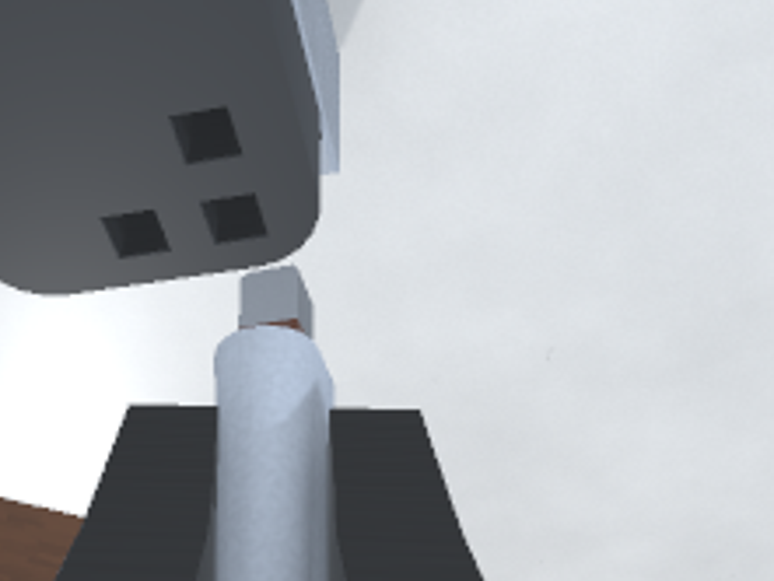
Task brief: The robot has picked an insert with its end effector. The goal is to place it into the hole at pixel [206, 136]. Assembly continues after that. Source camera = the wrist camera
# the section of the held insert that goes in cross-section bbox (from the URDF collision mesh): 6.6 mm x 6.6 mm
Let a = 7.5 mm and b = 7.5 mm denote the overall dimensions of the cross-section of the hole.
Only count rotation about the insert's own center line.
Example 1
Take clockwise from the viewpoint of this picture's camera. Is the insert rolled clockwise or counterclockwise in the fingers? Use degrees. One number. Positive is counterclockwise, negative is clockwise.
17
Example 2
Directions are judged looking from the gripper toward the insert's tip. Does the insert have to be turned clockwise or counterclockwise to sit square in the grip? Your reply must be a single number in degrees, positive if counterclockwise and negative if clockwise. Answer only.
-17
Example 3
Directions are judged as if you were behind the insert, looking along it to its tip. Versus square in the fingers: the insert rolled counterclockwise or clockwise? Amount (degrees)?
Counterclockwise, 17°
